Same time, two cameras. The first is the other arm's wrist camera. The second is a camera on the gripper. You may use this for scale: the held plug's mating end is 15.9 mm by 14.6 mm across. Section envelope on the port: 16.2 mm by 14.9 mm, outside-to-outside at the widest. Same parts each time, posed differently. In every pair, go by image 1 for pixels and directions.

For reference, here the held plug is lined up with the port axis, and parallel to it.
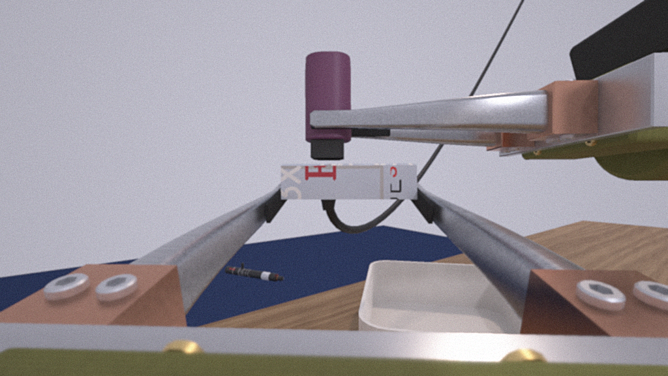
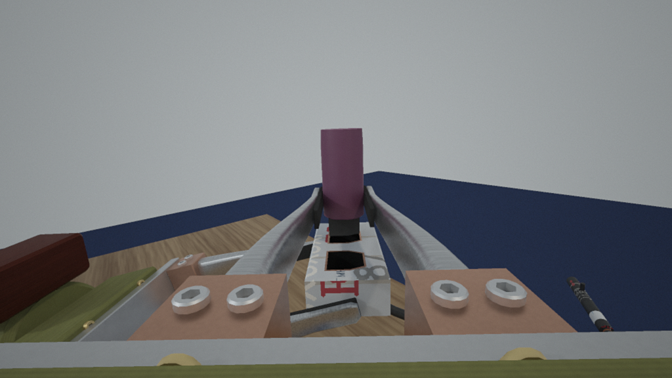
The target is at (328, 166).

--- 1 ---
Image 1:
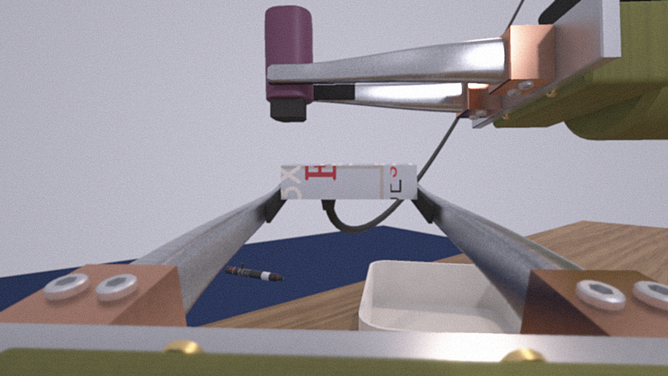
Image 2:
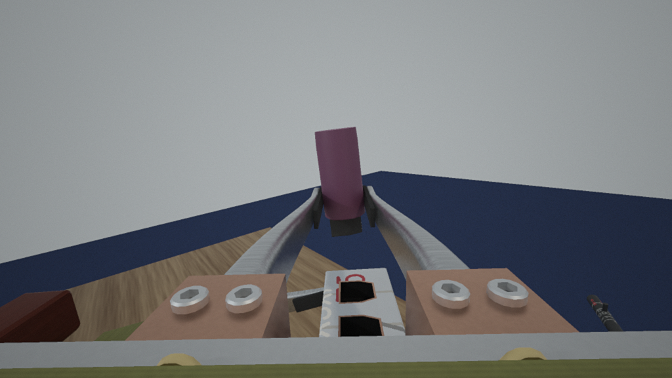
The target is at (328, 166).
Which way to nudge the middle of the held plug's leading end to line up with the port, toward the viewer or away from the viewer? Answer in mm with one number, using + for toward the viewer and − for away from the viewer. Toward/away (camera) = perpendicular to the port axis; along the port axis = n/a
-0.1

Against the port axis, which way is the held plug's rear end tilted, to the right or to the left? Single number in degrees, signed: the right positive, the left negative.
-0.5

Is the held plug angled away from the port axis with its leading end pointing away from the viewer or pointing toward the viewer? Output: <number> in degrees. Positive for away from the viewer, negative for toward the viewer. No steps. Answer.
2.9

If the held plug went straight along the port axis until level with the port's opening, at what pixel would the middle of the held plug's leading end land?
(290, 165)

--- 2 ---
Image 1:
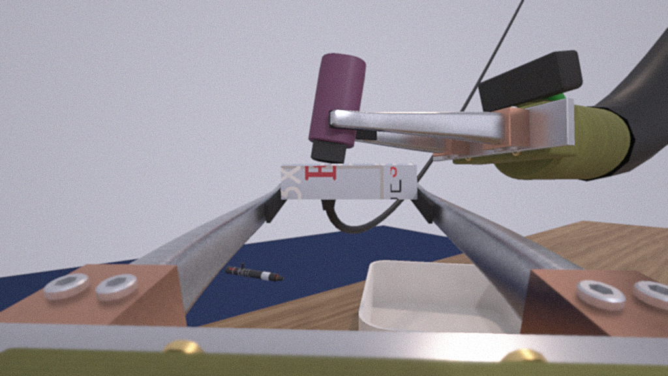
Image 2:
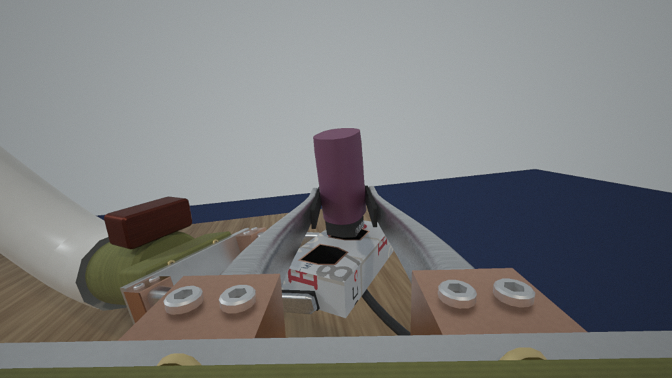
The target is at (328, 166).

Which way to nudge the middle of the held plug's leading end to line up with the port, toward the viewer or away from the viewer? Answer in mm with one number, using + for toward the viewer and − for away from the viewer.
-2.0

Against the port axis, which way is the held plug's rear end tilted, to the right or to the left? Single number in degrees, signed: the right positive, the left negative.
9.3

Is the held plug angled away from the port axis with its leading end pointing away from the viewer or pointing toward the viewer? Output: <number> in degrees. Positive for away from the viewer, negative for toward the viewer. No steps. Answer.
-0.4

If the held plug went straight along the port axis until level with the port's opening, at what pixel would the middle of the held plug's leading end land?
(328, 165)

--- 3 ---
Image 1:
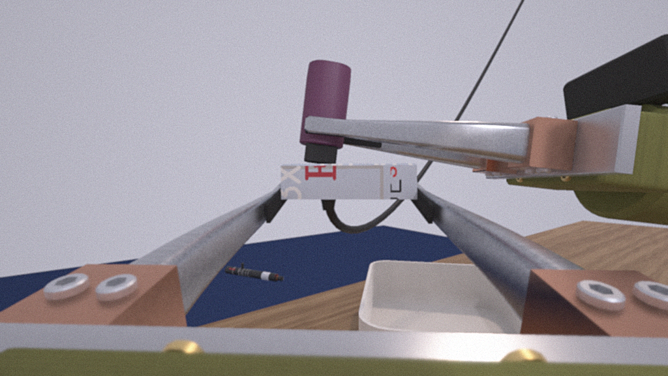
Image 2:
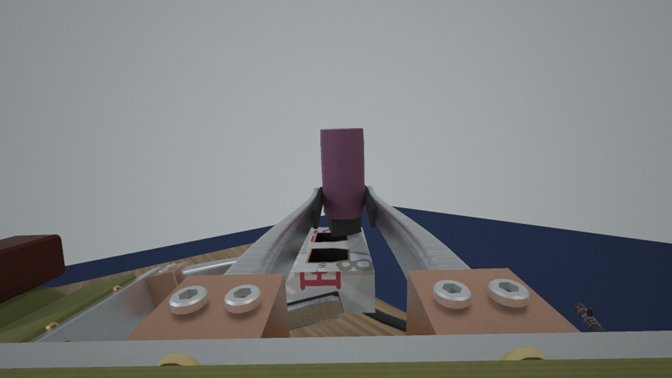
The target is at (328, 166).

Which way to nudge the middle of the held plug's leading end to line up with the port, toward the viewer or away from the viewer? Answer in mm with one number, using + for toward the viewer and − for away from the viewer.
6.8

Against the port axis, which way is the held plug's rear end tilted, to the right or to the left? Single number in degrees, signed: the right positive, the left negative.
6.7

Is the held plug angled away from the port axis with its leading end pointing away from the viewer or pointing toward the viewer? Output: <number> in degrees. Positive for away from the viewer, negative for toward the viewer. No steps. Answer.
0.9

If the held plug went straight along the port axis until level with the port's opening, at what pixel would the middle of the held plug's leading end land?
(319, 167)

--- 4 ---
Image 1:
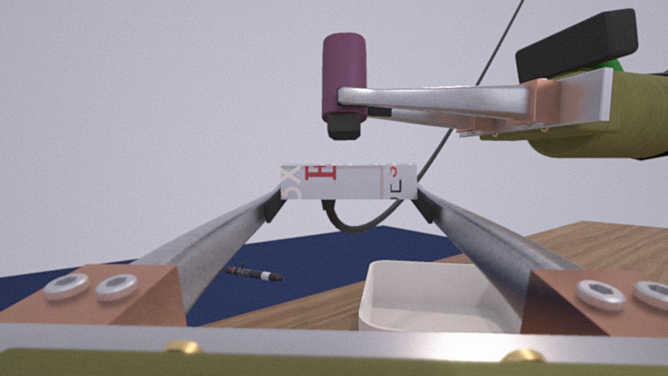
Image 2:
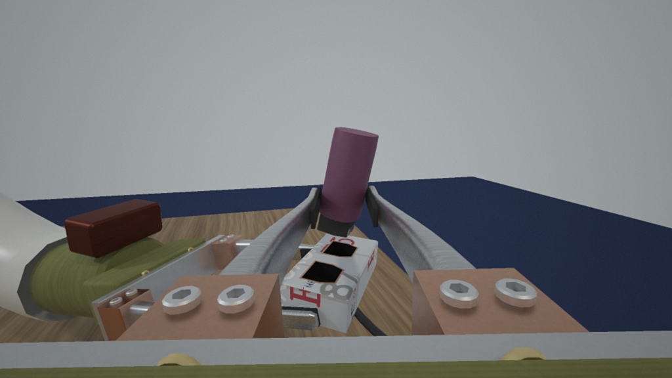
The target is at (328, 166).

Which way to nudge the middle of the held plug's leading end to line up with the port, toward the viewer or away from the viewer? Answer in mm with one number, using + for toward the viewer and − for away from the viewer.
-0.9

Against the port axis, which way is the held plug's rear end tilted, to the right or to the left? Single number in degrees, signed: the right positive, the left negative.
0.2

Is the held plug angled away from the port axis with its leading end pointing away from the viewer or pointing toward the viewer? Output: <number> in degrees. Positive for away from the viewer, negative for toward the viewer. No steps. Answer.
-8.8

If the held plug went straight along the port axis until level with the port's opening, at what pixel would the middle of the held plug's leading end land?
(344, 165)

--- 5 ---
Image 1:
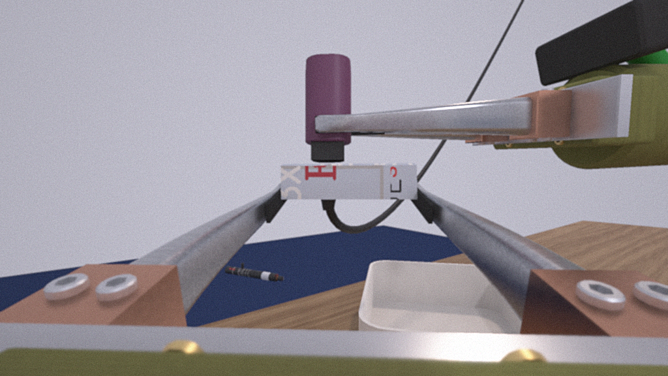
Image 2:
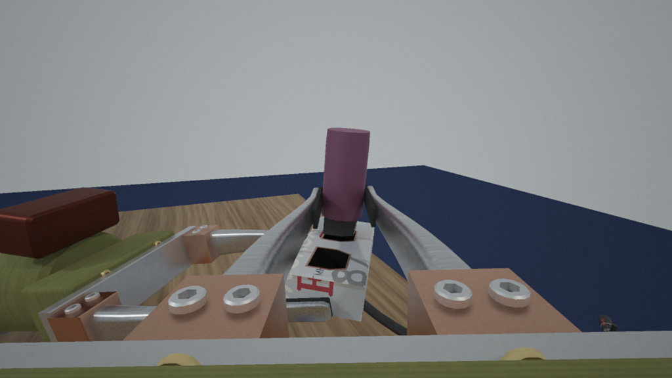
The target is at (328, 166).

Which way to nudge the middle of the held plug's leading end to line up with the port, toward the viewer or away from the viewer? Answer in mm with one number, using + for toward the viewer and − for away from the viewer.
0.0

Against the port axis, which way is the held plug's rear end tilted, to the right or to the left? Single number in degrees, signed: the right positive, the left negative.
0.1

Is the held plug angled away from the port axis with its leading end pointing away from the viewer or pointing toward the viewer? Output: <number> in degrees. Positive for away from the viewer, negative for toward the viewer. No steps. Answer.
-0.3

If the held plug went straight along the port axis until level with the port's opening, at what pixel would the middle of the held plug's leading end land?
(328, 166)
